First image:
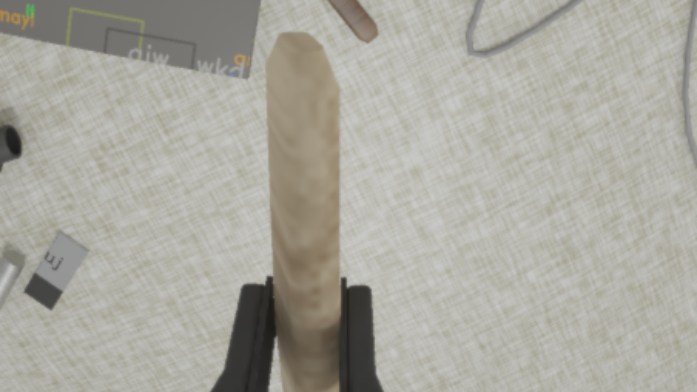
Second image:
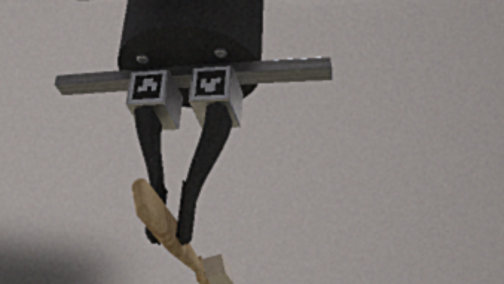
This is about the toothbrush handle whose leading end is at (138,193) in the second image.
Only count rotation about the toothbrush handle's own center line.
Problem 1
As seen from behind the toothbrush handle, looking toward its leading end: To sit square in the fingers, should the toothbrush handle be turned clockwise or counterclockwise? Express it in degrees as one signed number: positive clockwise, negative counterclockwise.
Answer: -17

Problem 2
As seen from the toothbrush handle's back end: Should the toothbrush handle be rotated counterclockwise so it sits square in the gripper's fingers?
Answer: yes

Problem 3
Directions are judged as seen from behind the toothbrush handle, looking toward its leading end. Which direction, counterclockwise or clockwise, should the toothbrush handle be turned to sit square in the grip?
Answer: counterclockwise
